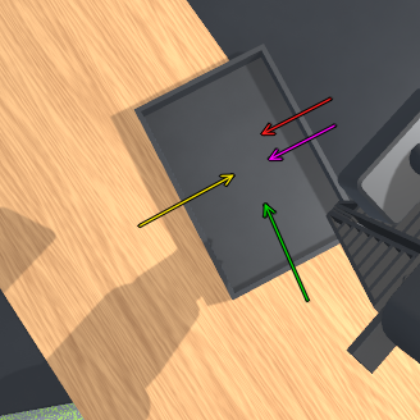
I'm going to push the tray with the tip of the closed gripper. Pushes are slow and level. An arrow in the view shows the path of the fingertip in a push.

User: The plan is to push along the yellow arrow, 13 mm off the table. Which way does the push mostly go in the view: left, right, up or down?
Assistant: right

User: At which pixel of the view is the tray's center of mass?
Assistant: (248, 172)

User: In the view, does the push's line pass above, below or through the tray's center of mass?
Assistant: Through it

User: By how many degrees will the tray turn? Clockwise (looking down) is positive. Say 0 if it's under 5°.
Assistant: 0
